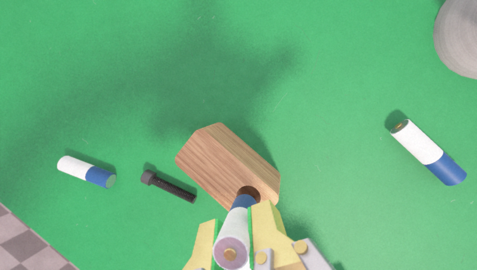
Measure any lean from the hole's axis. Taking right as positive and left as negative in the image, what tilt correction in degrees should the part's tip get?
2°
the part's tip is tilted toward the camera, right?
no
